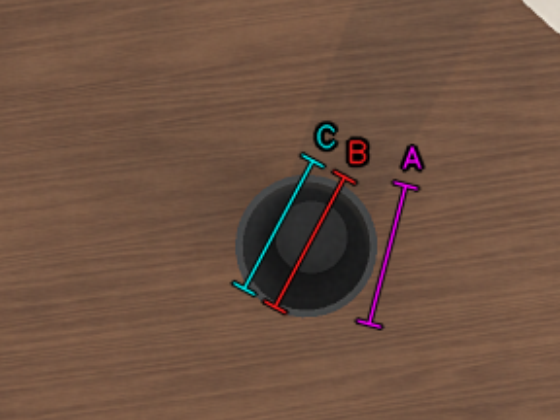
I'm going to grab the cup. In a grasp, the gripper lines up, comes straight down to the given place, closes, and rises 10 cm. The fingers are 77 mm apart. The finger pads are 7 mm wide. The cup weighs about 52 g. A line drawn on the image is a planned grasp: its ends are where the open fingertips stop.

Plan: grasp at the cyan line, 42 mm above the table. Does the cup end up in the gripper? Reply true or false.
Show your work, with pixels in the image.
Open fingertips: (244, 288) and (312, 160)
Way in: clear.
The fingers overlap it by 41 mm from their tips.
Width at the pads: 61 mm
Once gripped, the pads press on it about 20° from head-on.
Weight: about 52 g
Center of mass: (309, 240), 19 mm horizontally from the middle of where it's gripped
The pads can hold that.
Answer: true
